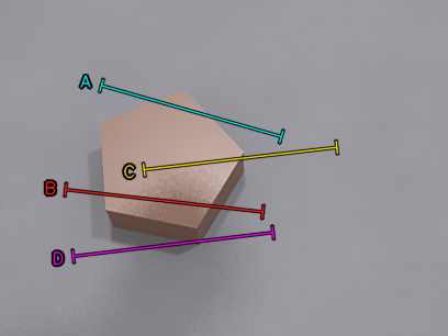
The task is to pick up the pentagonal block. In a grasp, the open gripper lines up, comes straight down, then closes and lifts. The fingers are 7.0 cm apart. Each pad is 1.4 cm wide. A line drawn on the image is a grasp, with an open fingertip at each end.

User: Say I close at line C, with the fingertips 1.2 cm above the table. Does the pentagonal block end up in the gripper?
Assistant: No
